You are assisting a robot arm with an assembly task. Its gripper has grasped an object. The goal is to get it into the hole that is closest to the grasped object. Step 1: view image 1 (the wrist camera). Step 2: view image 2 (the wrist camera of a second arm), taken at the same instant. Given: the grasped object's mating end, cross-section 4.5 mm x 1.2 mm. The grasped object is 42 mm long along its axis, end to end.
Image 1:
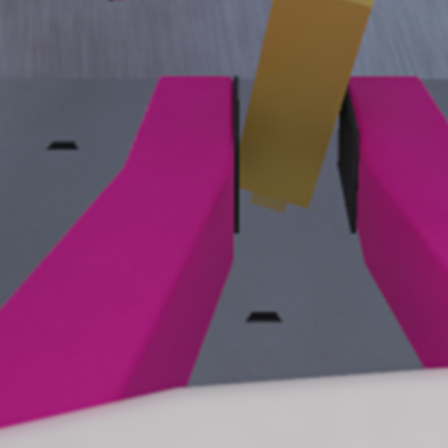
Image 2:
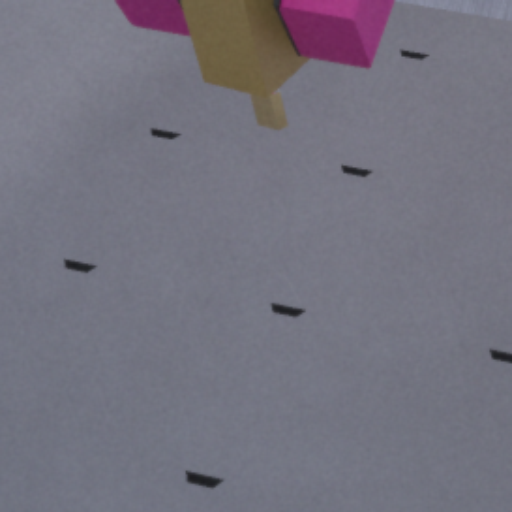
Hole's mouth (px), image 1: (263, 316)
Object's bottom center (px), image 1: (267, 204)
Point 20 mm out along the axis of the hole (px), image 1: (266, 237)
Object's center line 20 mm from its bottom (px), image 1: (295, 104)
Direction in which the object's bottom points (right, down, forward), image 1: [-0.13, 0.67, 0.73]
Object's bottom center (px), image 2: (271, 125)
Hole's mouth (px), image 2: (286, 310)
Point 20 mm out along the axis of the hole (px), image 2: (272, 200)
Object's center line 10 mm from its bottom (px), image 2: (252, 52)
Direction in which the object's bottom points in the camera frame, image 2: [0.11, 0.65, 0.75]
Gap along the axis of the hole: 30.2 mm
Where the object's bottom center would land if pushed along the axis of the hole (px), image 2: (292, 300)
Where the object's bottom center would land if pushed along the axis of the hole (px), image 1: (263, 329)

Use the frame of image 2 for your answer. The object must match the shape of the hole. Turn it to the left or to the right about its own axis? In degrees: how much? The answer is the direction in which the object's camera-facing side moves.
Right, 15 degrees

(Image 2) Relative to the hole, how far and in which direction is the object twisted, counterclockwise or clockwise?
It's twisted 15° clockwise.

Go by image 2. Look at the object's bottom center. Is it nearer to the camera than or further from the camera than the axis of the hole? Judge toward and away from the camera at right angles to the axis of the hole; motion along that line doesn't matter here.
Further

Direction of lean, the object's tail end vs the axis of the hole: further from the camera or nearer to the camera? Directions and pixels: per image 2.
Further

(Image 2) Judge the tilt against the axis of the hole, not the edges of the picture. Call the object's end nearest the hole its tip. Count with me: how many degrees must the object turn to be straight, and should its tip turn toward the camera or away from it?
4 degrees, away from the camera.

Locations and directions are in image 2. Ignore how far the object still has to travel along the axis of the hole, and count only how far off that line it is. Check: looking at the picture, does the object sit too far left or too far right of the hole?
Too far right

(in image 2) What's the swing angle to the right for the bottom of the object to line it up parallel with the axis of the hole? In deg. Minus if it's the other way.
-6

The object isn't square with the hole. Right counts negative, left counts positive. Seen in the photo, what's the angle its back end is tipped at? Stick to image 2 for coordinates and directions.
6°

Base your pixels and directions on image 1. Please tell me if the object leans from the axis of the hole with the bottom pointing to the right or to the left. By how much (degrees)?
Left, 8 degrees

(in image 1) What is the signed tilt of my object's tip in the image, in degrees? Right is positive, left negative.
-8°
